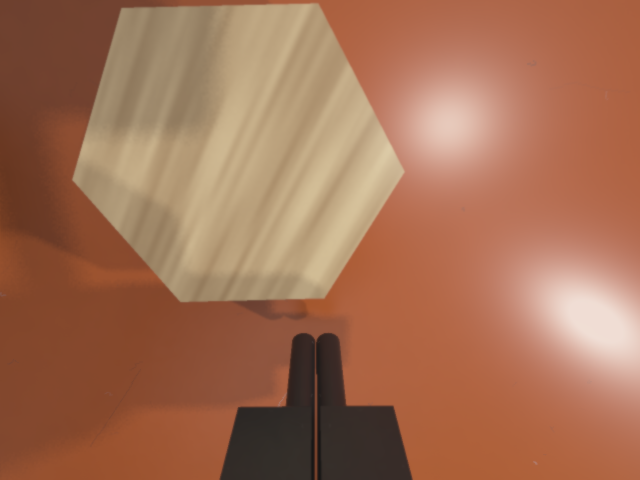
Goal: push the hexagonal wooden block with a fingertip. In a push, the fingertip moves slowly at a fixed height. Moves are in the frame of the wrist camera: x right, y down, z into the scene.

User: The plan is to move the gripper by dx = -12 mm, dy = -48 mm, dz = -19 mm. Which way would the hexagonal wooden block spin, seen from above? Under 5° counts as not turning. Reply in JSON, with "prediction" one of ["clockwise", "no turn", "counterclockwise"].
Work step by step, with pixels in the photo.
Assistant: The push goes from (315, 341) to (276, 205).
In the photo, it goes mostly up.
The center of mass is at (254, 161). Projected to the push's height, it's at (260, 155).
The push's line passes through the center of mass.
Pushing up, through the center of mass, slides it with almost no turn.
Answer: {"prediction": "no turn"}
